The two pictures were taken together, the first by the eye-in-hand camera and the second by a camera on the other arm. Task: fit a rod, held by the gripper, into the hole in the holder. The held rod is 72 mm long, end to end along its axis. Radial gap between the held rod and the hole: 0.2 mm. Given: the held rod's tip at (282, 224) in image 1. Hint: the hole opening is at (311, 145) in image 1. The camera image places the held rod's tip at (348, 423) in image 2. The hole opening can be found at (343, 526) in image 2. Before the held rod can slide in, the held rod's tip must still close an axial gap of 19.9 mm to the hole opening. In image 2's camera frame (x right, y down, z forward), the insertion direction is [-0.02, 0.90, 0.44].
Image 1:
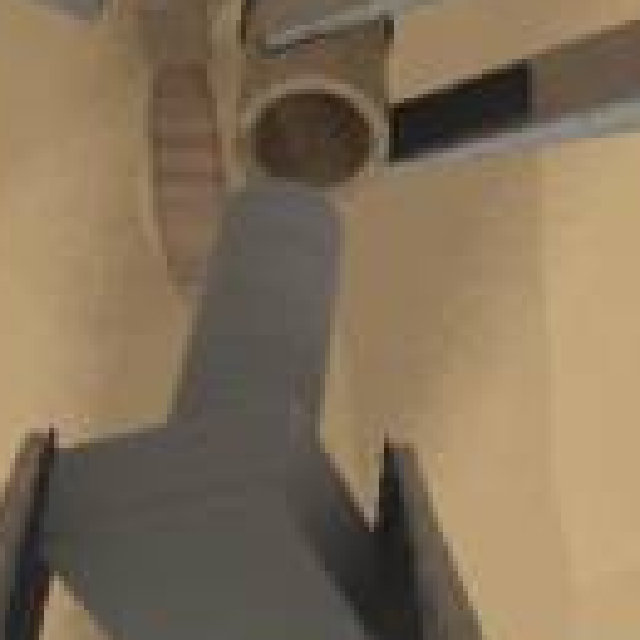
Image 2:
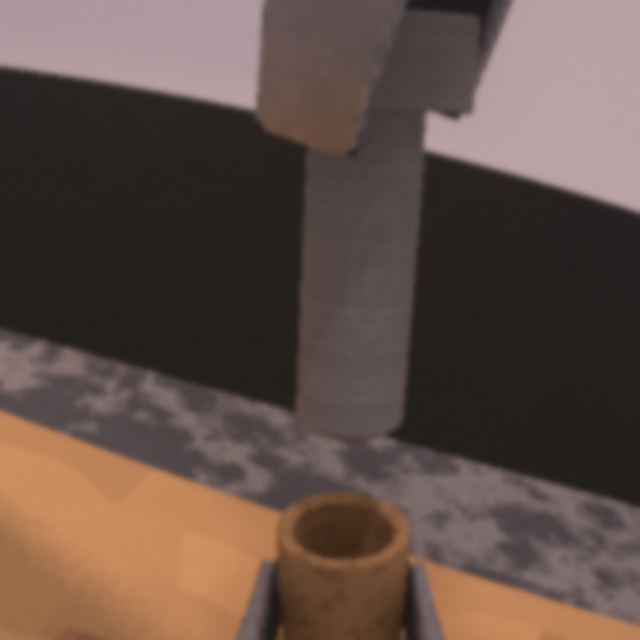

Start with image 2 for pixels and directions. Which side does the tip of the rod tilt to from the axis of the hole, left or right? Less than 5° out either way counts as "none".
none

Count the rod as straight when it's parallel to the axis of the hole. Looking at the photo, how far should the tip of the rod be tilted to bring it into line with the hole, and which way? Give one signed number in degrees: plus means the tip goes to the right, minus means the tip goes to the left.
2°

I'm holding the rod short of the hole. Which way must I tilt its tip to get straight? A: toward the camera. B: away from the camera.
B

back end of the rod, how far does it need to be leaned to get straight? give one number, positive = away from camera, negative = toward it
-4°

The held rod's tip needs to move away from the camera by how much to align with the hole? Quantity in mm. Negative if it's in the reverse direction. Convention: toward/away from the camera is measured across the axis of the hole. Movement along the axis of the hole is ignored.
-3.9

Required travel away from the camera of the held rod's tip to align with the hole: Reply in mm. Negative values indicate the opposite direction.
-3.9
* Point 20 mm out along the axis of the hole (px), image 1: (308, 219)
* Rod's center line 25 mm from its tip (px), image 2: (357, 290)
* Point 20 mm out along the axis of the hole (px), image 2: (345, 433)
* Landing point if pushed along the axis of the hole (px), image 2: (346, 514)
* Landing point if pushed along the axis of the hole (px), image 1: (287, 150)
